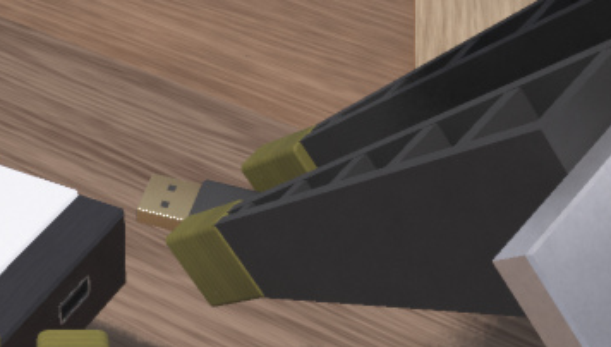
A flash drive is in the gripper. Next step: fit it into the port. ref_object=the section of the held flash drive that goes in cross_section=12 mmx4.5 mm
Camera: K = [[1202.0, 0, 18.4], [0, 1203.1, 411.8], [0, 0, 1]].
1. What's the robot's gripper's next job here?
Tilt the flash drive's rear end 5° down in the image and 12° toward the camera, pivoting on its tip. Roll it 8° clockwise, as seen from its rear end. Move the flash drive 28.4 mm down in the image and 12.7 mm away from the camera. Then slide it straight in.
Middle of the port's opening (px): (74, 299)
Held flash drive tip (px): (144, 197)
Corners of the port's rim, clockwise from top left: (87, 277), (88, 292), (61, 322), (60, 306)
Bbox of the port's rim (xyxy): [60, 277, 88, 322]
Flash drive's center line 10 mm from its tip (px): (186, 207)
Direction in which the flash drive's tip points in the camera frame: [-0.93, -0.28, 0.25]
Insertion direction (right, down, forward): [-0.83, -0.36, 0.43]
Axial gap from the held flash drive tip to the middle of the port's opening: 14.1 mm
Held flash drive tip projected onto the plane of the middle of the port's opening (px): (92, 180)
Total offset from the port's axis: 31.1 mm
